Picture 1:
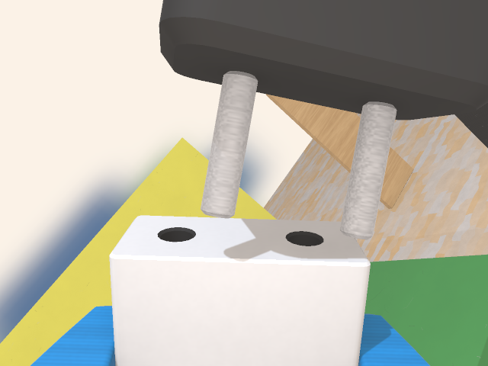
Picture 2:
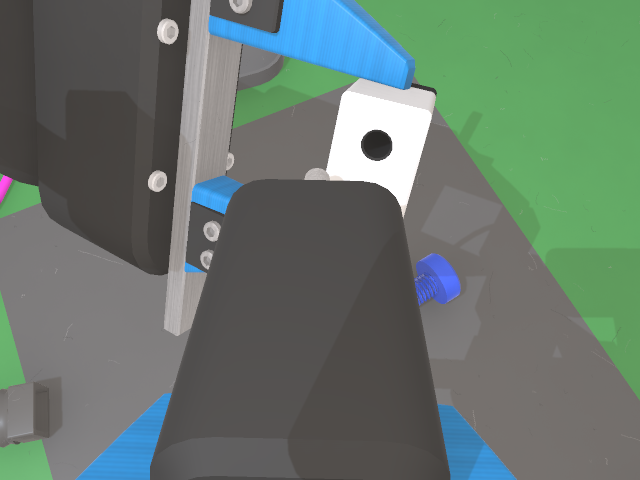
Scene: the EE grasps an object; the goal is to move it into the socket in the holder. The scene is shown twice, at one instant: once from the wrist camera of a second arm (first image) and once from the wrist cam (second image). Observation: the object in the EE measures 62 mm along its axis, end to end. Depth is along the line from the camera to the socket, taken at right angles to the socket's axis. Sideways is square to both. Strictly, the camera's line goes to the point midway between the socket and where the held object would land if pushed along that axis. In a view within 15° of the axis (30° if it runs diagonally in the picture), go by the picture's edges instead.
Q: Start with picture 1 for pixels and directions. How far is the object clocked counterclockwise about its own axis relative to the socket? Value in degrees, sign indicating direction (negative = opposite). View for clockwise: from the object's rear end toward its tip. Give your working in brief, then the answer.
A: Across its tip, its midline runs from (200, 213) to (369, 238)
Matched to the socket, that would run from (200, 211) to (375, 241)
So it's rolled about 9° counterclockwise
=> 9
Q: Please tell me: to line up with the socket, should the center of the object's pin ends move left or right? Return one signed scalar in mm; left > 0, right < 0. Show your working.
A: Tip at (288, 226), socket at (240, 236)
Gap along the axis ≈ 4.5 mm
Pushed straight in, it lands at (286, 258)
Its miss has a component of 46.4 px right
Scale that way ≈ 7.1 px/mm
Offset = 46.4 / 7.1 = 6.5 mm
=> 6.5
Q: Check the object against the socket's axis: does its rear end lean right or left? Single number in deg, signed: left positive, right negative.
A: -7
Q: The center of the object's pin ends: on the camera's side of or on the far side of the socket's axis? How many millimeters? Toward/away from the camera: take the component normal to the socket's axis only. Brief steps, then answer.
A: Picture 1: tip at (288, 226), socket at (240, 236)
Picture 2: tip at (316, 223), socket at (364, 194)
Let g be the gap along the axis, d the offset away from picture 1's camera, and s the offset to the right in picture 1
s ≈ 6.5 mm
In picture 1 it looks 1.5 mm out along the axis: 0.92 g + 0.39 d - 0.02 s = 1.5
In picture 2 it looks -5.7 mm across the axis (right is positive): 0.99 d + 0.12 s = -5.7
Solving: g = 4.5 mm, d = -6.5 mm
=> camera's side, 6.5 mm
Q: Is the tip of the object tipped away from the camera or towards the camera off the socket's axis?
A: towards
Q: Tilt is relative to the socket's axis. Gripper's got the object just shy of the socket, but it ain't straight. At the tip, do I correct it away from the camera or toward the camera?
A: Away
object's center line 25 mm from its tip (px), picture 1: (323, 35)
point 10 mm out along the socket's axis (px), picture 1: (242, 171)
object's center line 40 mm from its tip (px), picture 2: (308, 398)
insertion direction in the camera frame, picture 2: [0.22, -0.40, 0.89]
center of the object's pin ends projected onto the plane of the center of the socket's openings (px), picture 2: (322, 214)
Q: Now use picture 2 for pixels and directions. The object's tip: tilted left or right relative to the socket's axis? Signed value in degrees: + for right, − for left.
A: -15
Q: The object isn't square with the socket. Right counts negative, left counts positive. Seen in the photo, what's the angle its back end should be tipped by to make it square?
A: 15°
